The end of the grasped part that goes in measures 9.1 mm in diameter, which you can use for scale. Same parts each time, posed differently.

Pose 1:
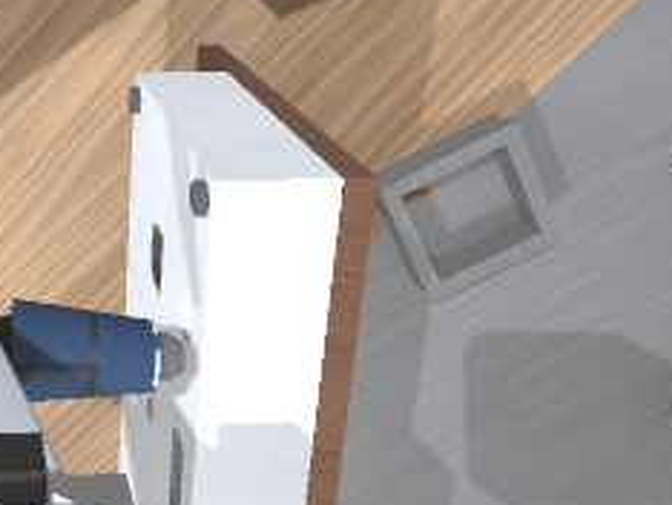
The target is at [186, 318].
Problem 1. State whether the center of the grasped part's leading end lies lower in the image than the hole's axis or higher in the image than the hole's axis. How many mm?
7.3 mm lower
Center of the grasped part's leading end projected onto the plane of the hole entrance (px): [203, 356]

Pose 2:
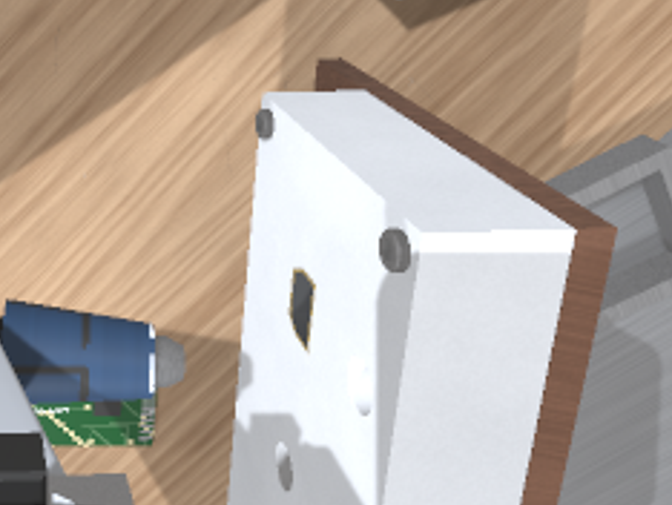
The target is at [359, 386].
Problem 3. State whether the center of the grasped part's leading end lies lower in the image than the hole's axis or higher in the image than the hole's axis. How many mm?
4.8 mm higher
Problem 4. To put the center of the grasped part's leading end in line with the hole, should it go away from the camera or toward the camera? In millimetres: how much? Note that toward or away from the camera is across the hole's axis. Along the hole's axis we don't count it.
8.0 mm toward
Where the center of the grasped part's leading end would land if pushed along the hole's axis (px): [337, 358]

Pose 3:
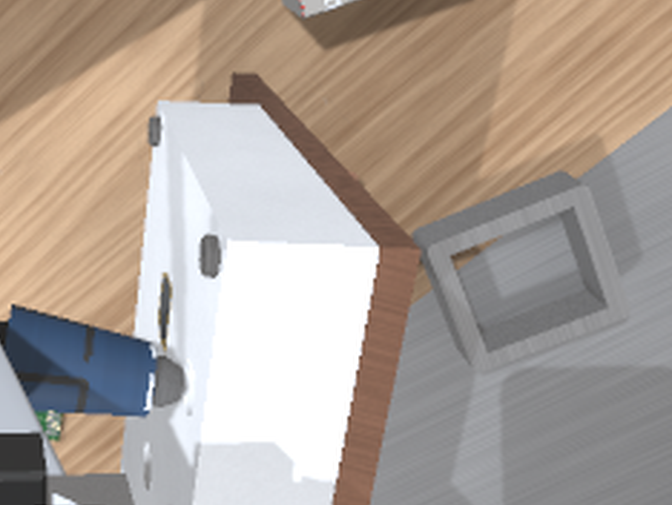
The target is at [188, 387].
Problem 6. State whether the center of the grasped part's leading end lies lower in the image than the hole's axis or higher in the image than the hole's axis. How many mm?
0.4 mm higher
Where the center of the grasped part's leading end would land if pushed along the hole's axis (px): [182, 384]

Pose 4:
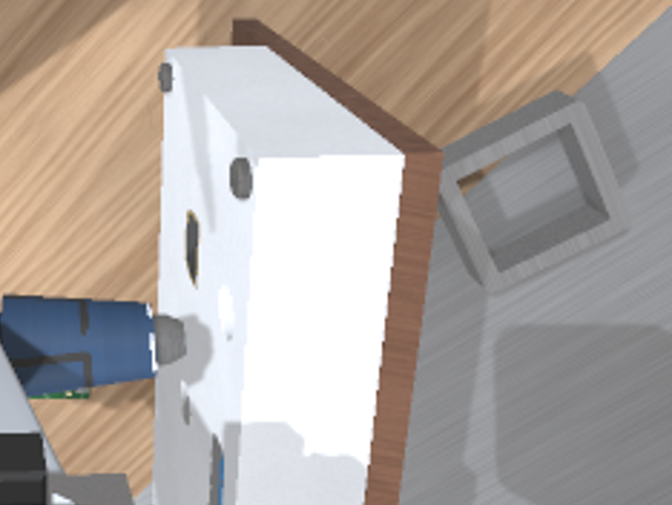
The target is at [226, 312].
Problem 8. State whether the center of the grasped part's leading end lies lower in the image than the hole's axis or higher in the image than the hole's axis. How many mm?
4.2 mm lower
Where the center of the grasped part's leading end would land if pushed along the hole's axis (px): [228, 336]

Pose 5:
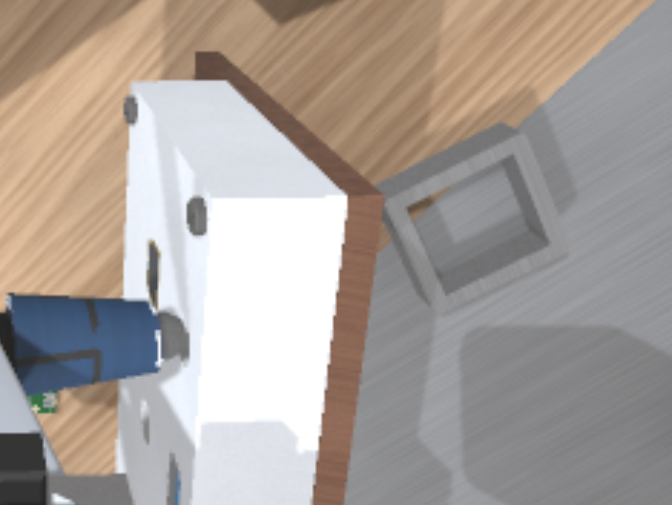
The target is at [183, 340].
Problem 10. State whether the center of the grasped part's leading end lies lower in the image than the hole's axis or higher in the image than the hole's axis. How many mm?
1.1 mm higher
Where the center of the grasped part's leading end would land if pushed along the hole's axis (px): [187, 334]
